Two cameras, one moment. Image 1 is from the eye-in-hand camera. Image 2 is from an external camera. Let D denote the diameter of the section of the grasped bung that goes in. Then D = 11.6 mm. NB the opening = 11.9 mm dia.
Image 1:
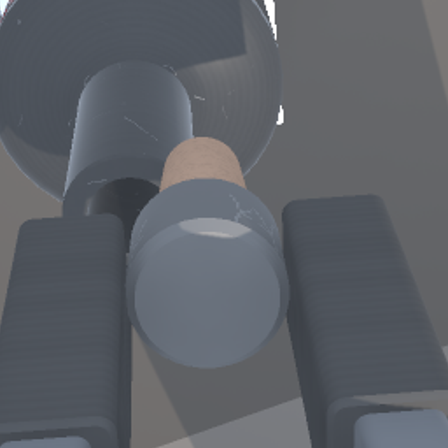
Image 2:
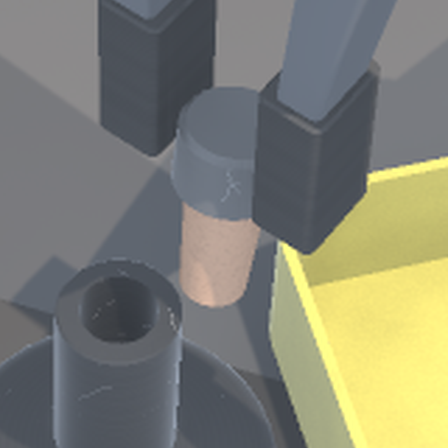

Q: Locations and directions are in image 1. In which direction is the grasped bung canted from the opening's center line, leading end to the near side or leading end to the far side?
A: Far side
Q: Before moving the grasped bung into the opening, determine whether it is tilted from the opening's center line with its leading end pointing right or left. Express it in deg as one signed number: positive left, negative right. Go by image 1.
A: -1.5
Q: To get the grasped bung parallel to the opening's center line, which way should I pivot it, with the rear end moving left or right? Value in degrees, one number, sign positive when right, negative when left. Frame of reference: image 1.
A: +1.5
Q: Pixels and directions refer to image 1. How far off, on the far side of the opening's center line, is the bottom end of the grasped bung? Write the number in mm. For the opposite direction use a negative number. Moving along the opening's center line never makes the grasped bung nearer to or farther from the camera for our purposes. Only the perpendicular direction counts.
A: -9.7
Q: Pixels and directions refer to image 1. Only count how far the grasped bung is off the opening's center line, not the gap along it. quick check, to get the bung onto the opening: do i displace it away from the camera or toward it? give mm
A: away from the camera, 9.7 mm
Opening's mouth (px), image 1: (130, 215)
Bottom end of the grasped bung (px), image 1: (202, 173)
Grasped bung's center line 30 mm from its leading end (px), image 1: (206, 284)
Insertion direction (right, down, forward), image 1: [-0.03, -0.37, 0.93]
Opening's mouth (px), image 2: (118, 310)
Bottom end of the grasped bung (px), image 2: (212, 280)
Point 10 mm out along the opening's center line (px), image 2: (120, 270)
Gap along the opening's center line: 6.1 mm
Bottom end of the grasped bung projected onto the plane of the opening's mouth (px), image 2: (211, 304)
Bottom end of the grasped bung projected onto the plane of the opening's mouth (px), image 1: (200, 151)
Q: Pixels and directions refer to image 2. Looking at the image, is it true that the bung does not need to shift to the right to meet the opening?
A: Yes
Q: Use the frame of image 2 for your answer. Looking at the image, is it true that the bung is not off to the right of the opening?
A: No
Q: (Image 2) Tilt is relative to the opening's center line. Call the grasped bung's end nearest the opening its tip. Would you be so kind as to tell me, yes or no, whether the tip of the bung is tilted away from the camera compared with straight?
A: No
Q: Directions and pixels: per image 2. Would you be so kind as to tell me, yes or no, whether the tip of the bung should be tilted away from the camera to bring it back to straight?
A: Yes
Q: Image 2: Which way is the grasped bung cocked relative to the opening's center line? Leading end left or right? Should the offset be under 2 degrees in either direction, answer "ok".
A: Left
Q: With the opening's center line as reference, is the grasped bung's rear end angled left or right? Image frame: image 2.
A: Right
